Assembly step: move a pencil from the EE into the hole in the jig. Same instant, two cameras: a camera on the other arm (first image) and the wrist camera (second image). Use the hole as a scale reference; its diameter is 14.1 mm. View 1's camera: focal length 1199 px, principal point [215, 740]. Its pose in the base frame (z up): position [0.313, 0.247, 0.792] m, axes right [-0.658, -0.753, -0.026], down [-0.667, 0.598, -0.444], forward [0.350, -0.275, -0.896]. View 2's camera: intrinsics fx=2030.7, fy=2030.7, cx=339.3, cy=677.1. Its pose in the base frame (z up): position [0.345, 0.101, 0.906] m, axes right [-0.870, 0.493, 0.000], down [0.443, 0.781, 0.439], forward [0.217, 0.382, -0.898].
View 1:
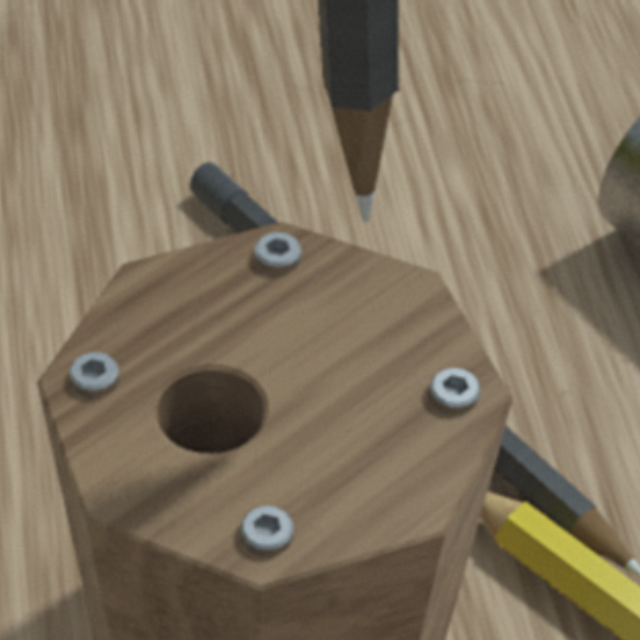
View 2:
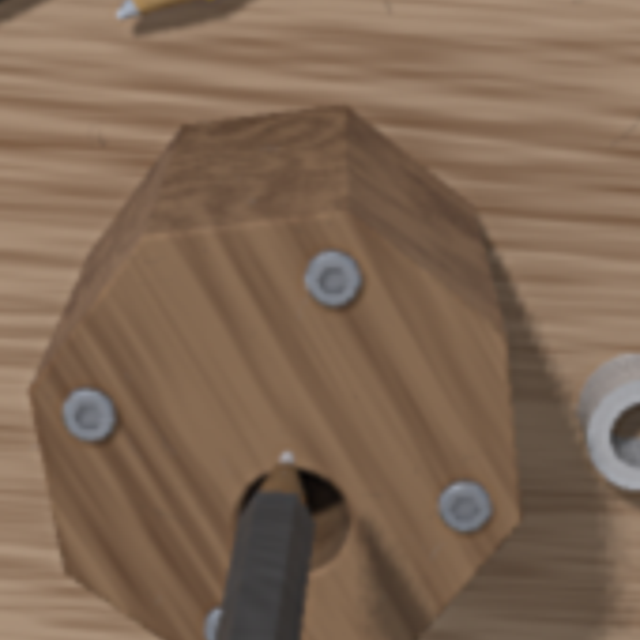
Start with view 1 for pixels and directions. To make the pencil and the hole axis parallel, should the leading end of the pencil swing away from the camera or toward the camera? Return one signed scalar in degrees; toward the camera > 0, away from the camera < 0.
-1
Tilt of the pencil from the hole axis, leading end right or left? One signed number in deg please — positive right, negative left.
7
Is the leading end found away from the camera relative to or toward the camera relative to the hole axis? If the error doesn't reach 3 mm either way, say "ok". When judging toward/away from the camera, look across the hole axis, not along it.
away
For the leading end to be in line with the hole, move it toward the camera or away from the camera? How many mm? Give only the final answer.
toward, 4 mm
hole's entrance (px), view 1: [210, 408]
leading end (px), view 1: [365, 219]
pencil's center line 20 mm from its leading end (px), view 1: [359, 44]
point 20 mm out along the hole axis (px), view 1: [205, 287]
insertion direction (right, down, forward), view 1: [0.03, 0.44, 0.90]
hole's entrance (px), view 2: [293, 524]
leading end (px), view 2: [287, 454]
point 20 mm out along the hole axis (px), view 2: [289, 588]
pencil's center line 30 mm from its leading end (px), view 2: [265, 592]
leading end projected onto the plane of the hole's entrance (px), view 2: [292, 380]
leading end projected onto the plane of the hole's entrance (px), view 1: [348, 384]
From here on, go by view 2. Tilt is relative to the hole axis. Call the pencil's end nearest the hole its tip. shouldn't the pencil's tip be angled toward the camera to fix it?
no
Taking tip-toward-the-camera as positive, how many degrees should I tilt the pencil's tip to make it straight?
-6 degrees
